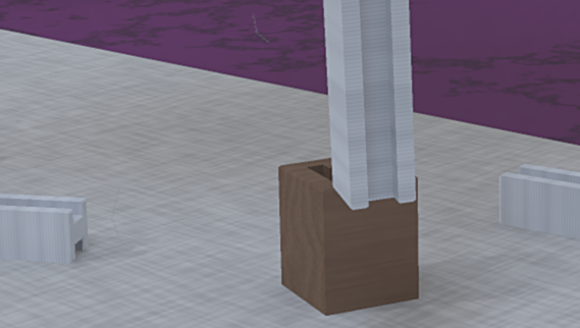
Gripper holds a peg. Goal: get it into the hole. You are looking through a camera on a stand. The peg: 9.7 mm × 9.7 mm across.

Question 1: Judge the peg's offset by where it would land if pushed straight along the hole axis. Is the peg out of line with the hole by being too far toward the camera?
Yes
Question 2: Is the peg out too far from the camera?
No
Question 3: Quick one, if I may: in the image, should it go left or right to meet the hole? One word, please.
left
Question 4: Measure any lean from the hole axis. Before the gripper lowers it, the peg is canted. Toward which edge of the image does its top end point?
Left
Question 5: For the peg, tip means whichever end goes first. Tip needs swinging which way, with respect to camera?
Toward the camera.
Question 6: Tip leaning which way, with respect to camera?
Away from the camera.
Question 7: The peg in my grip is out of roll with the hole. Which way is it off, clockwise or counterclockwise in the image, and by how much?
Clockwise, by 11°.
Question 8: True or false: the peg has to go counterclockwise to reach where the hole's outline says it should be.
True.
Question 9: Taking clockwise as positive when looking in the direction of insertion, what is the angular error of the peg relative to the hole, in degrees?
11°
